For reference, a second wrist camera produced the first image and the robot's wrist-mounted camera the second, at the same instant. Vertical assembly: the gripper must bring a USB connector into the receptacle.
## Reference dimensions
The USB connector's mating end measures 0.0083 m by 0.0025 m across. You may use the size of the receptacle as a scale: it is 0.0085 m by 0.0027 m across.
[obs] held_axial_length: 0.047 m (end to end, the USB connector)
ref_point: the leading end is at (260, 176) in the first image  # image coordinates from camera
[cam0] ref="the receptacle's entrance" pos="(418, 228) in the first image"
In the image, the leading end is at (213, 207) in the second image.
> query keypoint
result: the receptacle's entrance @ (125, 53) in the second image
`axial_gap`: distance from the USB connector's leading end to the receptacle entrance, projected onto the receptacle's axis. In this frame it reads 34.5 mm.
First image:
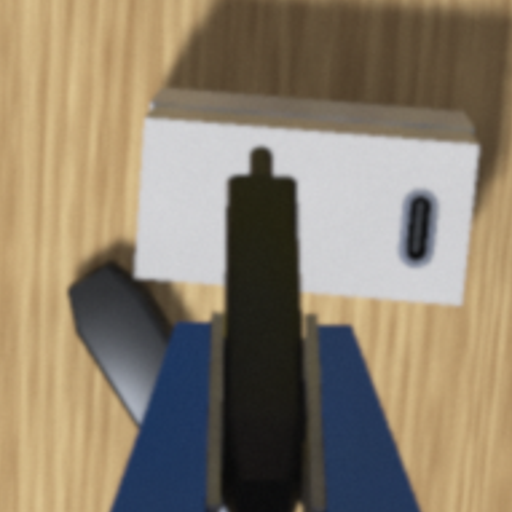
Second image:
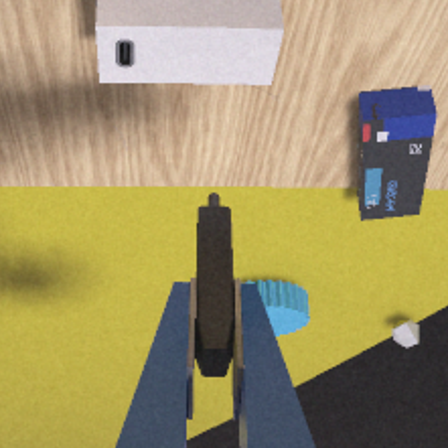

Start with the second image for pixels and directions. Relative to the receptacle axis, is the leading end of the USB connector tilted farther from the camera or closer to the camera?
farther
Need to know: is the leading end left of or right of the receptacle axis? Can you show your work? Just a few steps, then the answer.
Leading end at (213, 207), receptacle at (125, 53)
Gap along the axis ≈ 34.5 mm
Pushed straight in, it lands at (207, 83)
Its miss has a component of 82.2 px right
Scale that way ≈ 4.18 px/mm
Offset = 82.2 / 4.18 = 19.7 mm
=> right
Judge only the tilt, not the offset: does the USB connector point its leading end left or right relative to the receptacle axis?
right
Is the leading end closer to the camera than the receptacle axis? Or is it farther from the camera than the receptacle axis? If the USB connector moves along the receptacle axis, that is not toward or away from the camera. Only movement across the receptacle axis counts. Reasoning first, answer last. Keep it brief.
The second image: leading end at (213, 207), receptacle at (125, 53)
The first image: leading end at (260, 176), receptacle at (418, 228)
Let g be the gap along the axis, d the offset away from the second image's camera, and s the offset to the right in the second image
s ≈ 19.6 mm
In the second image it looks 33.4 mm out along the axis: 0.77 g + 0.64 d - 0.05 s = 33.4
In the first image it looks -10.1 mm out along the axis: 0.22 g - 0.91 d - 0.34 s = -10.1
Solving: g = 34.6 mm, d = 12.1 mm
=> farther
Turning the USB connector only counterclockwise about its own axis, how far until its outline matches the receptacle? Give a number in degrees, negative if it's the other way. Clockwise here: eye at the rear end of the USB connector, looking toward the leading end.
-3
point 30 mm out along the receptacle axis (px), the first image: (436, 286)
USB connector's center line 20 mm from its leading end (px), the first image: (261, 300)
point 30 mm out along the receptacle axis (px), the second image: (122, 163)
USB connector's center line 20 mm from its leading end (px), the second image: (213, 265)
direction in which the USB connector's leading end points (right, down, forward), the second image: [0.03, -0.62, 0.79]
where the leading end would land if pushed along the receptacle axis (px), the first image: (268, 128)
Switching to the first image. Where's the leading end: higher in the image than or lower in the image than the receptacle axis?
higher
